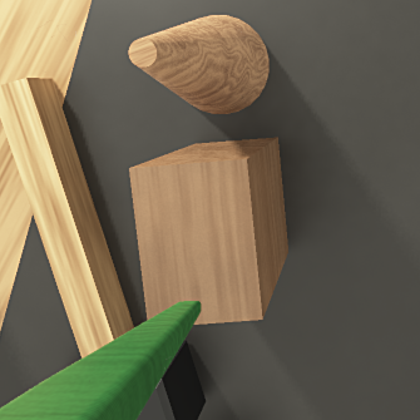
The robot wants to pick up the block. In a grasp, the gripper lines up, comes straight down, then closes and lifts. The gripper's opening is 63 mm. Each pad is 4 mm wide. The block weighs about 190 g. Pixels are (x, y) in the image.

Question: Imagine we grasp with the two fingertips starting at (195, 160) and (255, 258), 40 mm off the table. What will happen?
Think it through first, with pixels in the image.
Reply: Way in: a finger hits the block at (241, 301).
Answer: A finger hits the block on the way in.
